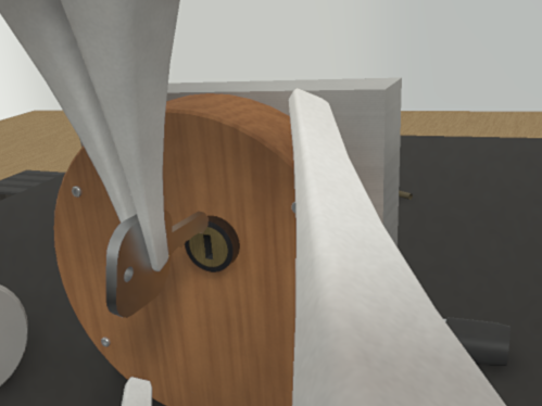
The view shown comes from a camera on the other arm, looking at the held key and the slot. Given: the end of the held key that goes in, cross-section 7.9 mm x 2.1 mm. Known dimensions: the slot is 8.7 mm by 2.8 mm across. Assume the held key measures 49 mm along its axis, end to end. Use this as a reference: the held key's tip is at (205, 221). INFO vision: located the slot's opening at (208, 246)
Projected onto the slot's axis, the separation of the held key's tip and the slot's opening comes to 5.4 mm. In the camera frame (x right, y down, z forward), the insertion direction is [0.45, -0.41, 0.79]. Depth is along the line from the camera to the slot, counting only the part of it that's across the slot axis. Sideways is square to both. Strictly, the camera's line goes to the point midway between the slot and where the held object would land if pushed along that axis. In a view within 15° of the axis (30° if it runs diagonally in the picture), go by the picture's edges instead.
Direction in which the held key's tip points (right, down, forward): [0.44, -0.37, 0.82]
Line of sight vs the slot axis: 37°
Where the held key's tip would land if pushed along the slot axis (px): (213, 215)
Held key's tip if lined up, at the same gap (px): (200, 253)
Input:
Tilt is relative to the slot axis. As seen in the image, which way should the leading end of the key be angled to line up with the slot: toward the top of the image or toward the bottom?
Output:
top
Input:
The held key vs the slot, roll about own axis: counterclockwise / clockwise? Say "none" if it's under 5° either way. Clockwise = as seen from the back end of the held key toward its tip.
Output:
Clockwise
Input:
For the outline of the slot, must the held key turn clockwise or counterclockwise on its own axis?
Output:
Counterclockwise
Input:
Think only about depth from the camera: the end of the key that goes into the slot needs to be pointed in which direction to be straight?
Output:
Toward the camera
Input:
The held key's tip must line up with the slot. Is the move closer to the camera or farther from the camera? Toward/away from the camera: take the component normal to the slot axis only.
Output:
Farther
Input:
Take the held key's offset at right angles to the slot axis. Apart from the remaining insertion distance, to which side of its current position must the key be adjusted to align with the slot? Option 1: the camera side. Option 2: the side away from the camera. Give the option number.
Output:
2
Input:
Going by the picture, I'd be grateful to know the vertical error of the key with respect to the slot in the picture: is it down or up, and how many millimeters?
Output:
Up, 7 mm
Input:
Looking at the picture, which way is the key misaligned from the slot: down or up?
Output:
Up
